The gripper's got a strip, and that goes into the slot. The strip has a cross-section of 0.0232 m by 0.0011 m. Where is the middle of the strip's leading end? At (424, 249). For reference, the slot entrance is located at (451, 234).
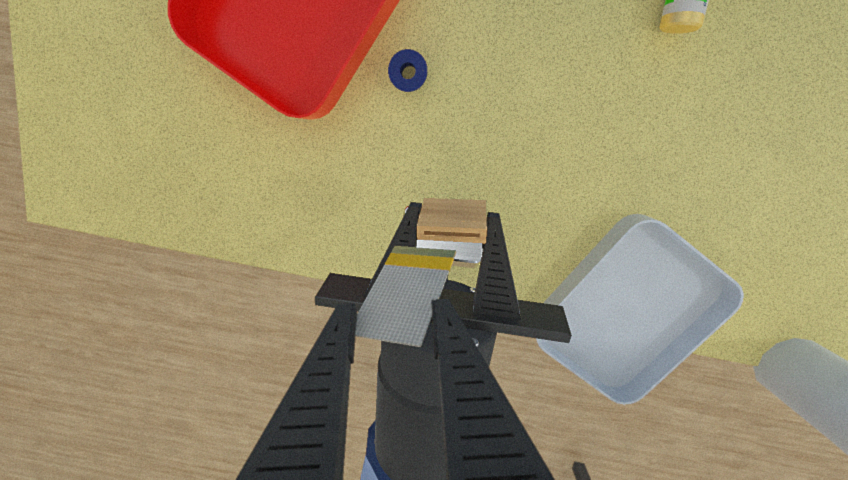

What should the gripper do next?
Tilt the strip's tail end 10 degrees right and 6 degrees closer to the camera, pivoting on its leading end. Twist it 8 degrees clockwise, as seen from its tail end. Move the strip 9.3 mm right and 10.7 mm farther from the camera. Then push it straight in.
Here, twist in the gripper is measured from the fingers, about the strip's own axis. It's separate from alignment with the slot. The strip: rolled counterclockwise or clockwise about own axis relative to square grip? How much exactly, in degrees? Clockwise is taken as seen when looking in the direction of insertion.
10 degrees counterclockwise
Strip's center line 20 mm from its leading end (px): (406, 289)
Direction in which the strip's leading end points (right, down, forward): [0.30, -0.63, 0.72]
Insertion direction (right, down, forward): [0.12, -0.58, 0.80]
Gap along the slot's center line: 26.7 mm
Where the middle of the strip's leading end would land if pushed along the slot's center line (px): (432, 210)
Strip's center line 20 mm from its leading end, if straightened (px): (417, 287)
